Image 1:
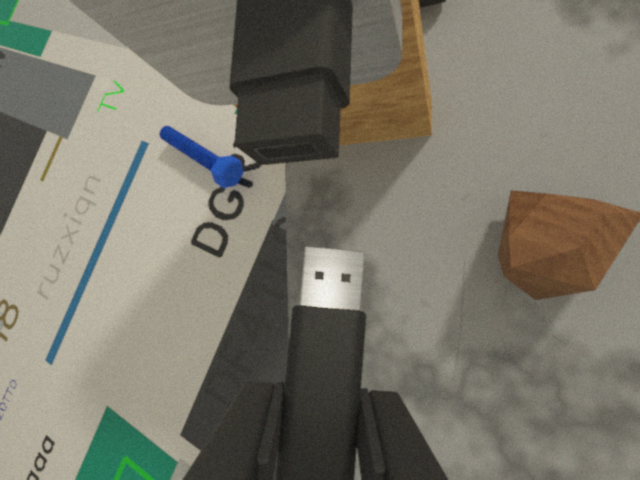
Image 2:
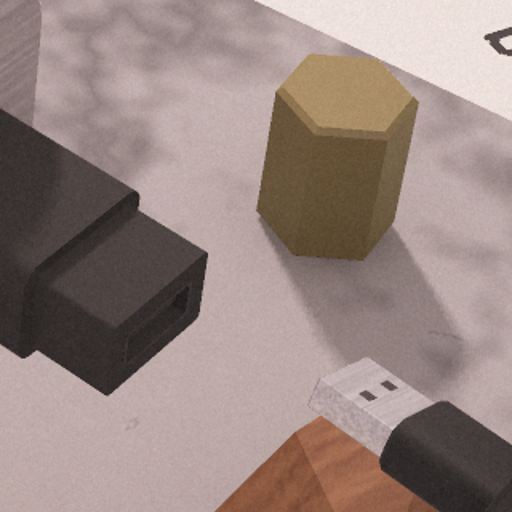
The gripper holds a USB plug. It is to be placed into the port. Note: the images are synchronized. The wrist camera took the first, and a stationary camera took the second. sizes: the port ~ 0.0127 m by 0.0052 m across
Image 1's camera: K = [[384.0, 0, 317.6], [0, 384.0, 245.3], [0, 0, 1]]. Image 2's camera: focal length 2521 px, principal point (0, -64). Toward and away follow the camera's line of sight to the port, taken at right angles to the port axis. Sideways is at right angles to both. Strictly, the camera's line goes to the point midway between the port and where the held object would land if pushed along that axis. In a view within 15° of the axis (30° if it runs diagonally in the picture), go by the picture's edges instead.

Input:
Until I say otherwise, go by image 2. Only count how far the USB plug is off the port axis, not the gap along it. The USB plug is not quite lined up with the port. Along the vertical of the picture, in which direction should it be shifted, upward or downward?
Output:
Downward
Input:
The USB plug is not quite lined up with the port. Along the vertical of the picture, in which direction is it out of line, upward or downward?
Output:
Upward
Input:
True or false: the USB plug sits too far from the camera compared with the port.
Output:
True
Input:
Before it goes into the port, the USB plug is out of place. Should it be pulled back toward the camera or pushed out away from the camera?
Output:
Pulled back
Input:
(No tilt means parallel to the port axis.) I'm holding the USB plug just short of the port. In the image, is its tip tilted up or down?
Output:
Up
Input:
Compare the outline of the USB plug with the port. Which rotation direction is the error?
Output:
Clockwise
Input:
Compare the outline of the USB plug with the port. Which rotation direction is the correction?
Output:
Counterclockwise
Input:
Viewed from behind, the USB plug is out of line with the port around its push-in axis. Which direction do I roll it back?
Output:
Counterclockwise
